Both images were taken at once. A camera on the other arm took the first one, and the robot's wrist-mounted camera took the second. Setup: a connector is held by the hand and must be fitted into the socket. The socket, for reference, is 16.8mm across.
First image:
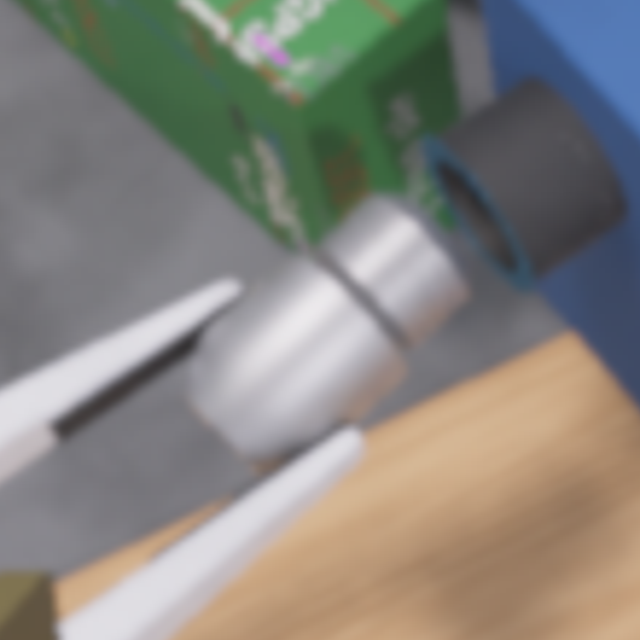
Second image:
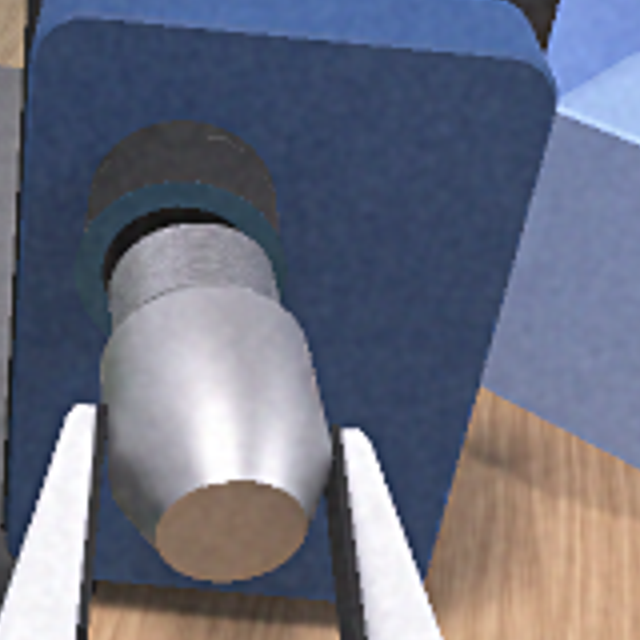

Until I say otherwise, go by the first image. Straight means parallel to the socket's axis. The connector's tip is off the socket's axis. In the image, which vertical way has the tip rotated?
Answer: Up
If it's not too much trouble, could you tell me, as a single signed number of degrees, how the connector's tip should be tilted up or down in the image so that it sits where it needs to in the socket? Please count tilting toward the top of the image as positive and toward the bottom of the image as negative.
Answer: -9°
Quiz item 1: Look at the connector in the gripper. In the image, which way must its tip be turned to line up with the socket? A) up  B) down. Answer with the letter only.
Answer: B
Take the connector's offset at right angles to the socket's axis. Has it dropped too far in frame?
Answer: No
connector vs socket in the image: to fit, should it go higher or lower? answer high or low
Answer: low
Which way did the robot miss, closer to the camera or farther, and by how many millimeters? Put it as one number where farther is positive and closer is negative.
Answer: -4 mm
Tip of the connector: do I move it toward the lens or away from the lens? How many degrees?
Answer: Away from the lens, 2°
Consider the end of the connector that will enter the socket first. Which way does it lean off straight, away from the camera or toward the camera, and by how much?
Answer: Toward the camera, 2°
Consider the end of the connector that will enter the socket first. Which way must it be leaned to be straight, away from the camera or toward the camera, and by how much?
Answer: Away from the camera, 2°
